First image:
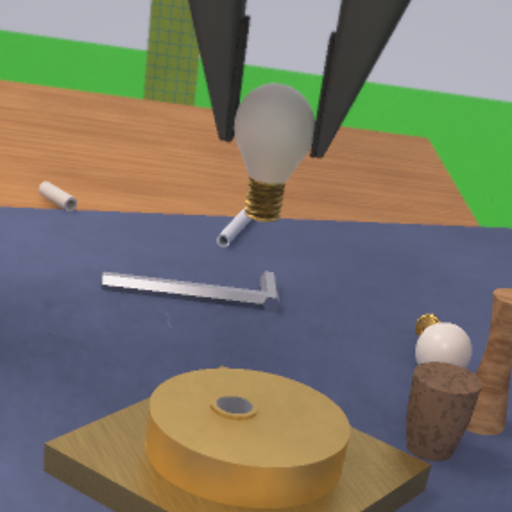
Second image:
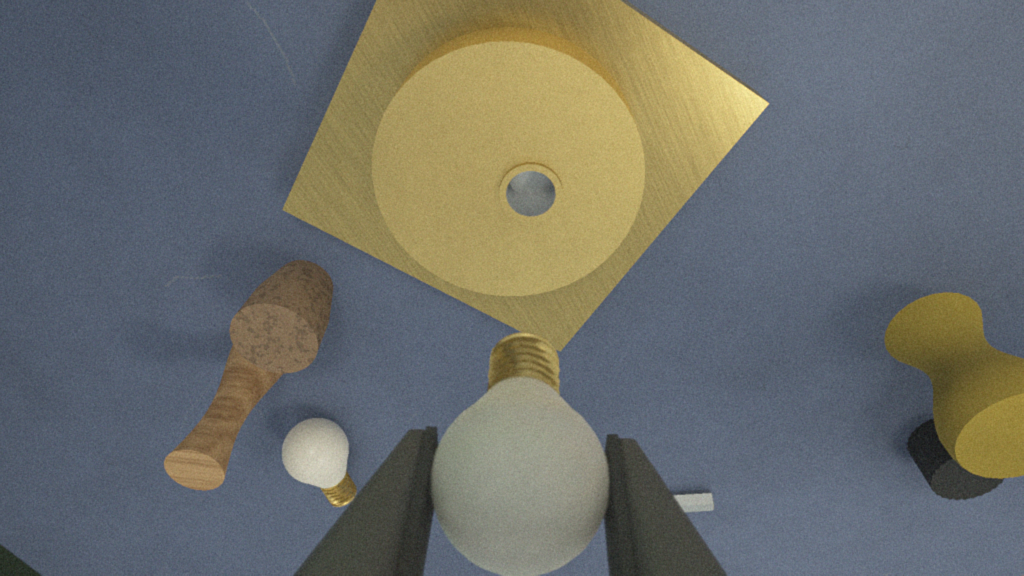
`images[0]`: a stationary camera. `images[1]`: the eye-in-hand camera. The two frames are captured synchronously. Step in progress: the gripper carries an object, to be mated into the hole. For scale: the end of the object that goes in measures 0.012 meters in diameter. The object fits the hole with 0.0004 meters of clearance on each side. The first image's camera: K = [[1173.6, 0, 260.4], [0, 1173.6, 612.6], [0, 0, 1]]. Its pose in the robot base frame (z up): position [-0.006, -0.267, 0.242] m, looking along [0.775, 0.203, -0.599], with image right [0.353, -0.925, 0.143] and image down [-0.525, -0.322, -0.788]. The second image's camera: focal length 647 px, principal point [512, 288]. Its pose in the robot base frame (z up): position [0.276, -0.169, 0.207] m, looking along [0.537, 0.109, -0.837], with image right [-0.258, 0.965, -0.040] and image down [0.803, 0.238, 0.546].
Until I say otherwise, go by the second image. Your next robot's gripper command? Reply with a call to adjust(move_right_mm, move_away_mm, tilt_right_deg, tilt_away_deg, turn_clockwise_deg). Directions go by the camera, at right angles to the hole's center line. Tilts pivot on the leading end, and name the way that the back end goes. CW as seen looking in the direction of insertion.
adjust(0.0, 0.0, 0, 0, 0)
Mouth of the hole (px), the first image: [234, 404]
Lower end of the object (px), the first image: [261, 215]
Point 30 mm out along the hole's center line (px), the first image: [246, 324]
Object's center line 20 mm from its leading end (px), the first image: [271, 150]
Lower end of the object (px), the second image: [524, 357]
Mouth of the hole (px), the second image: [530, 194]
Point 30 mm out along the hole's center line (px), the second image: [528, 252]
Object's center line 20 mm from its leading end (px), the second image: [521, 444]
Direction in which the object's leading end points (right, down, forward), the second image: [0.04, -0.55, 0.84]
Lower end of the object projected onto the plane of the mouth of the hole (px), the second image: [530, 194]
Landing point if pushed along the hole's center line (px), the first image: [234, 404]
